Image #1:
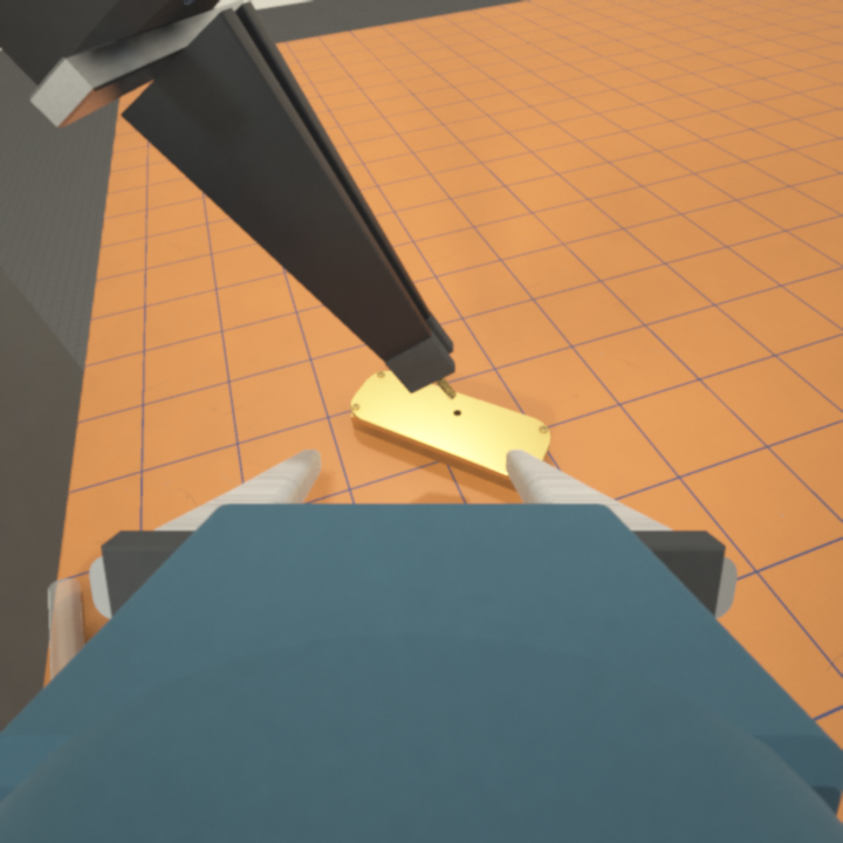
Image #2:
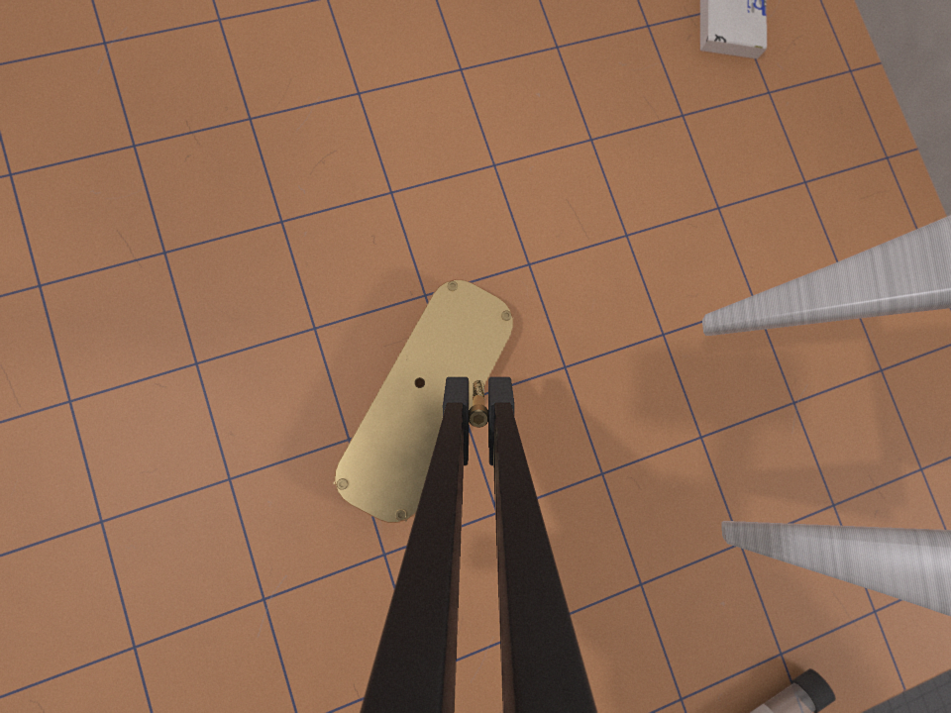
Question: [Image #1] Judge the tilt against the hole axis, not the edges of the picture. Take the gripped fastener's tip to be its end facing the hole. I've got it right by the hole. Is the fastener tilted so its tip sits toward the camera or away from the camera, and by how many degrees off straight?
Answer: Tip toward the camera, 5.3°
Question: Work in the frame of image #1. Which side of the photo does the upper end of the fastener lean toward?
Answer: The left.
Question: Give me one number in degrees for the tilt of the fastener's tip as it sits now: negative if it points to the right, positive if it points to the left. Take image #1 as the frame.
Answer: -30.0°
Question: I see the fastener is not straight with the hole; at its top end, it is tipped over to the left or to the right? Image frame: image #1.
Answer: It is tipped to the left.
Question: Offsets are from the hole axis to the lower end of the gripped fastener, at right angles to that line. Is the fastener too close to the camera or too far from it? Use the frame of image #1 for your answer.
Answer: Too close
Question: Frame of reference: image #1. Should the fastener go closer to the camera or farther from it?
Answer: Farther
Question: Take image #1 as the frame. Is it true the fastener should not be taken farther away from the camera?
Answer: No
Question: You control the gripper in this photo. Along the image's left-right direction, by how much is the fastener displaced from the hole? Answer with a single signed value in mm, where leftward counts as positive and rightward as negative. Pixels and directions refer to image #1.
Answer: +2 mm
